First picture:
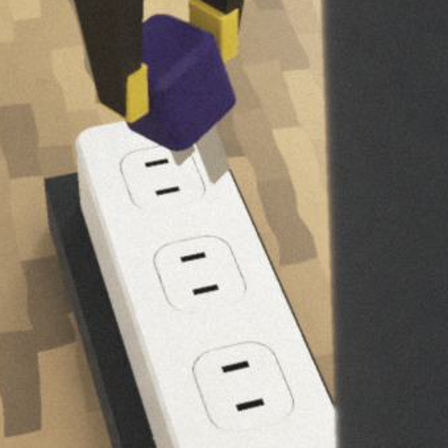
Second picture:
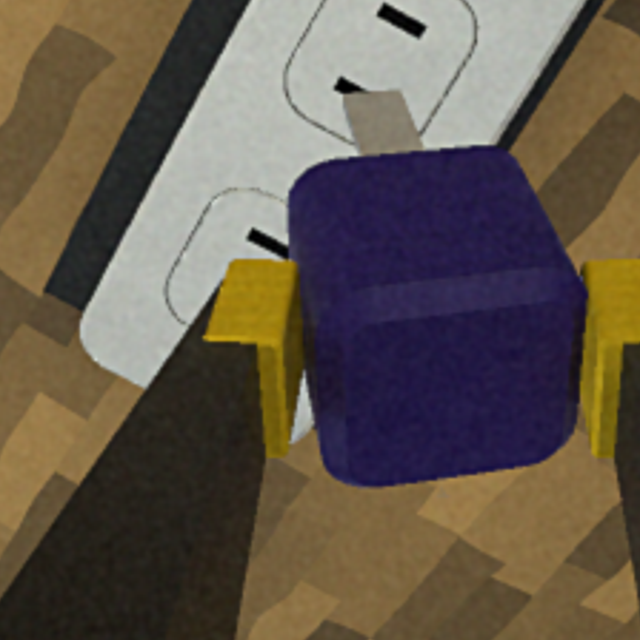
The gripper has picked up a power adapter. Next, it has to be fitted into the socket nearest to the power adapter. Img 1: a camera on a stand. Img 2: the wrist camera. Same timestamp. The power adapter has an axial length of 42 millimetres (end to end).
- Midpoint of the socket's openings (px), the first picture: x=199, y=273
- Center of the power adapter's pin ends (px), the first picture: x=203, y=167
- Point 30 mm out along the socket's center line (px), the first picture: x=198, y=193
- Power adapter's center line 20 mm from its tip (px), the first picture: x=181, y=112
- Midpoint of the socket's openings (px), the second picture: x=379, y=57
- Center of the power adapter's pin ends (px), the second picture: x=371, y=146
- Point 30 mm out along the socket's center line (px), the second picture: x=368, y=134
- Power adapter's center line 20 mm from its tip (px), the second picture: x=406, y=249
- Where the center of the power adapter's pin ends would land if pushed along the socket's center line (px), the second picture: x=386, y=37
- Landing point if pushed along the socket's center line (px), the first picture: x=204, y=280
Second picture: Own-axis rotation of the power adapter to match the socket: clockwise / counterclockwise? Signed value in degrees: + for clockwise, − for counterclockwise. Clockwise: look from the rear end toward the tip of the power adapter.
29.9
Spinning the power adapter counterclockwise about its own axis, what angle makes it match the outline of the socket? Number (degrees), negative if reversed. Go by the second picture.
-29.9
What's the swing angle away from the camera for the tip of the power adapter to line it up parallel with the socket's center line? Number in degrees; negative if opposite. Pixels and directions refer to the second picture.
6.7
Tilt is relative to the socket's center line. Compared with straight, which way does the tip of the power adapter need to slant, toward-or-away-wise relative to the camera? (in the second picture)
Away from the camera
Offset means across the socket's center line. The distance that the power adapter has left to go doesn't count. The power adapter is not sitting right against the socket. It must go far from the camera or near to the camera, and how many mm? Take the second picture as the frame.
Far from the camera, by 3.2 mm.
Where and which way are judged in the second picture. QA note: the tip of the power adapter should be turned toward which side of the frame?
Right
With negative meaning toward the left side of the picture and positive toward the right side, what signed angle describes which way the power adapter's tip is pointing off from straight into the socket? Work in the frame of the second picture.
-13.5°
